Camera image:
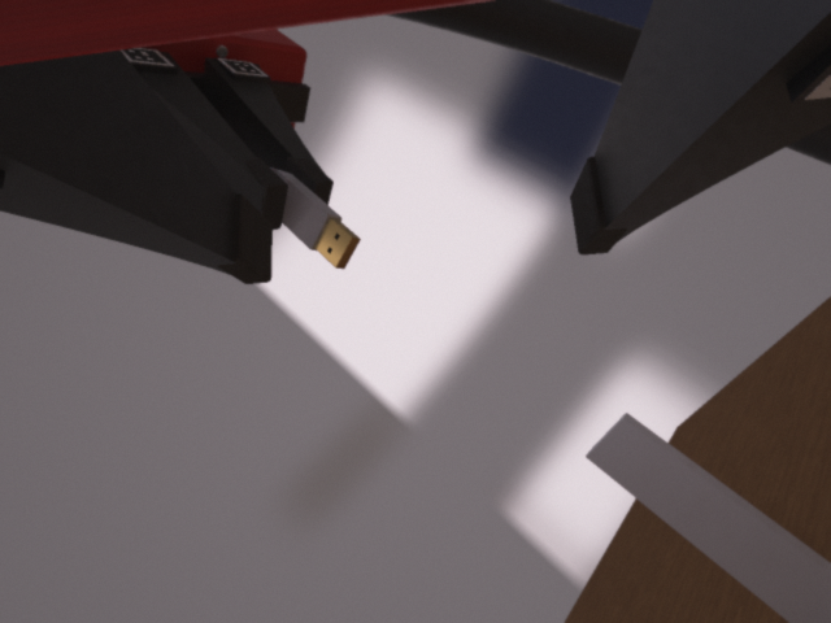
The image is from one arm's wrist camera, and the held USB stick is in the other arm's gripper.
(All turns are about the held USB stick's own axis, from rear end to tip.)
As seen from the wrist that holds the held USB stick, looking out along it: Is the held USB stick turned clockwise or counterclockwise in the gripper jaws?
Counterclockwise
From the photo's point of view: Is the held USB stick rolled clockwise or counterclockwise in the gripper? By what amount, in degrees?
19° clockwise
